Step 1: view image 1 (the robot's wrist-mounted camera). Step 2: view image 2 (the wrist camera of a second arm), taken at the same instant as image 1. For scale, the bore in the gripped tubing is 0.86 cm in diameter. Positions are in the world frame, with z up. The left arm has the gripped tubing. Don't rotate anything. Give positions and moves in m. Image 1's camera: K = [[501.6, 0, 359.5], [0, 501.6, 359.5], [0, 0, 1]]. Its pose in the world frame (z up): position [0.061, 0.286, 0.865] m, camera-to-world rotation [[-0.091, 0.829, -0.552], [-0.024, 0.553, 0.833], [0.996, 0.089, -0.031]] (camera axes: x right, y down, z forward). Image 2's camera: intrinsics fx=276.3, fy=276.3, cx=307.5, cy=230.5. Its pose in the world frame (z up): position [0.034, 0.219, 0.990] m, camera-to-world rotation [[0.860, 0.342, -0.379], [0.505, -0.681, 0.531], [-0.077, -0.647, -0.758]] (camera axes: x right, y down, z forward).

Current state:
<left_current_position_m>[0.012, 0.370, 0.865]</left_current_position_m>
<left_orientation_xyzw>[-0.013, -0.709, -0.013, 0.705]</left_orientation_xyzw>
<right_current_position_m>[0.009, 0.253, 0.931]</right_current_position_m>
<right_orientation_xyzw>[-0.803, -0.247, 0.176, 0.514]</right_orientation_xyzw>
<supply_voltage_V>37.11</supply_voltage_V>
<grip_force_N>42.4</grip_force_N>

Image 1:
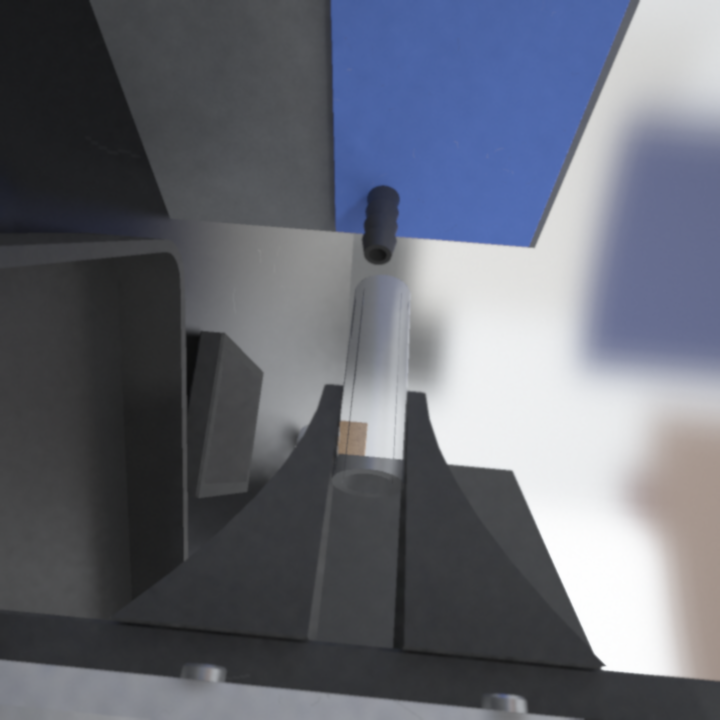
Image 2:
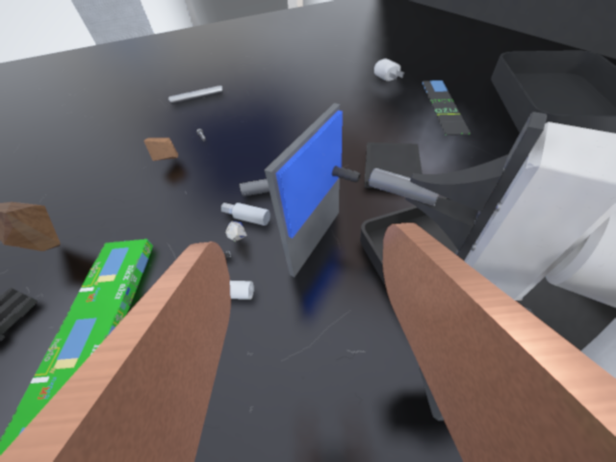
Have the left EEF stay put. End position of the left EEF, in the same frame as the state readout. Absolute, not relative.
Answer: [0.012, 0.370, 0.865]

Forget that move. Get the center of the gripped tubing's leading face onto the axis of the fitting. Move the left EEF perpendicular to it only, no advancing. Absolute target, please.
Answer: [0.012, 0.367, 0.863]
